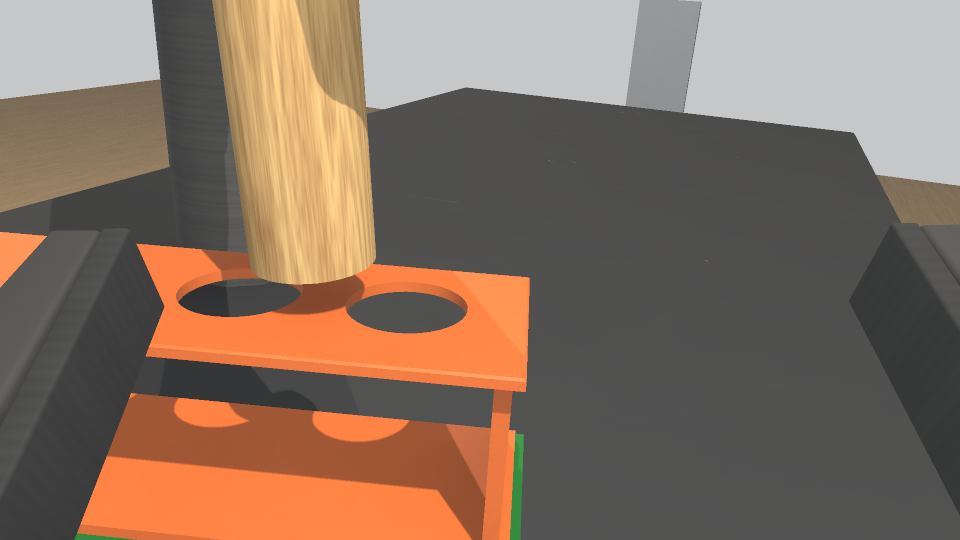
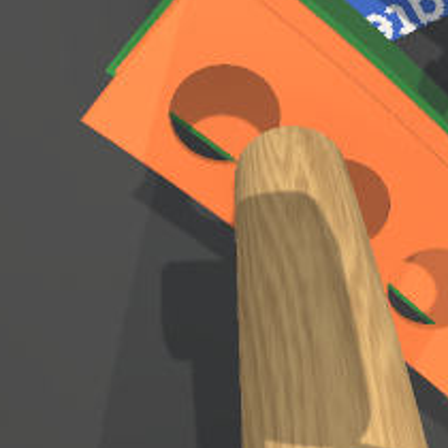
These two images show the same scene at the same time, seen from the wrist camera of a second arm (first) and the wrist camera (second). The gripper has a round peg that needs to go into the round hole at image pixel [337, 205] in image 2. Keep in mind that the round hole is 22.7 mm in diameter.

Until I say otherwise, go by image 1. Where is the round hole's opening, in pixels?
(240, 290)

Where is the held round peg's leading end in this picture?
(314, 259)

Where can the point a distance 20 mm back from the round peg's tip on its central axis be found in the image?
(302, 150)

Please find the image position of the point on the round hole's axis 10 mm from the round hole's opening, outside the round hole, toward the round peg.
(237, 240)

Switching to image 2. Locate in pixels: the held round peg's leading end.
(290, 176)

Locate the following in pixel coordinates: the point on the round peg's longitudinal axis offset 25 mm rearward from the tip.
(300, 234)

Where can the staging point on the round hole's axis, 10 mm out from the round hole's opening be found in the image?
(340, 226)

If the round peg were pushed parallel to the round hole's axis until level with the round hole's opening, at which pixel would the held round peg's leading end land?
(290, 161)

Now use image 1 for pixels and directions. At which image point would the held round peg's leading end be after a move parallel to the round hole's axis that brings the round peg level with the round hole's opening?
(315, 299)

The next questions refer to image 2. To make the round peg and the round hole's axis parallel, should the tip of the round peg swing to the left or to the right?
Right

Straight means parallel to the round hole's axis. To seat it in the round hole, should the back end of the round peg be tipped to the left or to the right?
left

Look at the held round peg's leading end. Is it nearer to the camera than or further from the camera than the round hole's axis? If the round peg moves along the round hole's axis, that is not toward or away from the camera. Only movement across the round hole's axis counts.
Nearer

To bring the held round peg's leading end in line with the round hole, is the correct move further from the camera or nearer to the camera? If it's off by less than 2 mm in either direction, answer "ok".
Further

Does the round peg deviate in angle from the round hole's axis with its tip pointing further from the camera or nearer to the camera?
Nearer

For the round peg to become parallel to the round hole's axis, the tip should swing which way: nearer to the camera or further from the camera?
Further

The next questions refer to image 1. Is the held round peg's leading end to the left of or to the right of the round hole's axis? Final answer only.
Right
